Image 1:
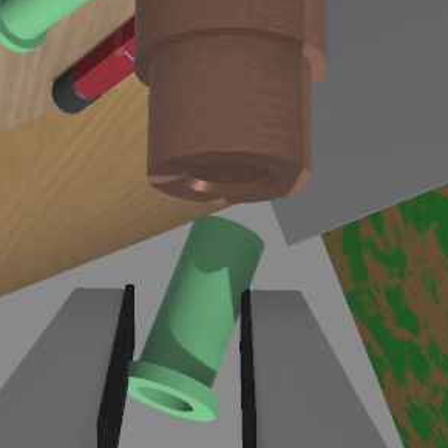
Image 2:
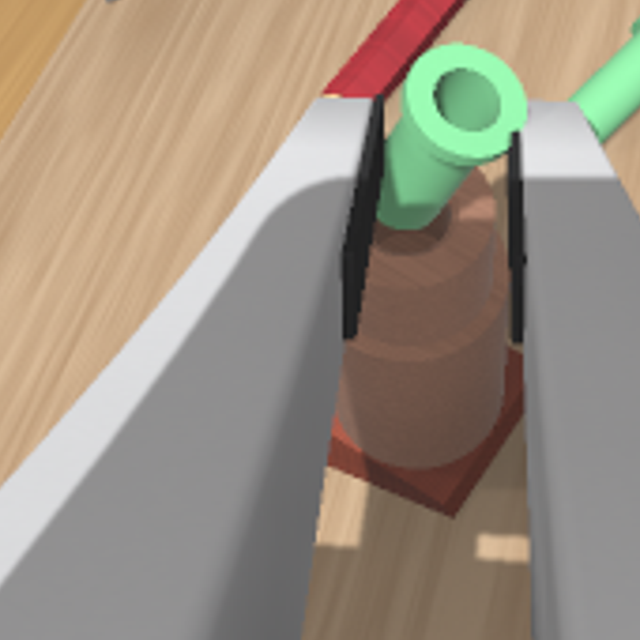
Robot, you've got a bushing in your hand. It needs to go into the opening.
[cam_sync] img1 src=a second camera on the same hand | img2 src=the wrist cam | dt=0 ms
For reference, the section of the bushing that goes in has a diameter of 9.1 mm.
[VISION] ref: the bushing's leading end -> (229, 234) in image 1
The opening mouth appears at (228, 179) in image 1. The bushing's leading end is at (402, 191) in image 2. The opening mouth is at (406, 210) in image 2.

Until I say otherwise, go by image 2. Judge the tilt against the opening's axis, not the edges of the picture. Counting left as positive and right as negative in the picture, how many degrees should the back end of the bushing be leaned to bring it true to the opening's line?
18°
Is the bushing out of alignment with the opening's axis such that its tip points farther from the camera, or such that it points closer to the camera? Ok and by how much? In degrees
Farther, 8 degrees
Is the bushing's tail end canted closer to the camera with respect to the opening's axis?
Yes
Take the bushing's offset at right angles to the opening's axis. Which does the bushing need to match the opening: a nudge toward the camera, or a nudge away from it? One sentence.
It needs a nudge away from the camera.
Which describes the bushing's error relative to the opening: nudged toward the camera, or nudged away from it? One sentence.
It's nudged toward the camera.
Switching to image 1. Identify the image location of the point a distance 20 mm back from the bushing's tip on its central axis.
(170, 385)
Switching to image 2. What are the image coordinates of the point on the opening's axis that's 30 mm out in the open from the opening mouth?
(396, 48)
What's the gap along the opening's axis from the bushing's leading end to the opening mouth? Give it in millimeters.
7.8 mm
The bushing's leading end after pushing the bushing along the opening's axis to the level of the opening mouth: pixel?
(404, 228)
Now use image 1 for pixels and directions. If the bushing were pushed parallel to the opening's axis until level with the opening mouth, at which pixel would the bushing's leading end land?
(229, 172)
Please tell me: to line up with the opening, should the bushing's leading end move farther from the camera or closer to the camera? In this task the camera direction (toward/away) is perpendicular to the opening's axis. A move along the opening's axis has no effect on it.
Farther
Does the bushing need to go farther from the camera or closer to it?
Farther from the camera, by 2.4 mm.
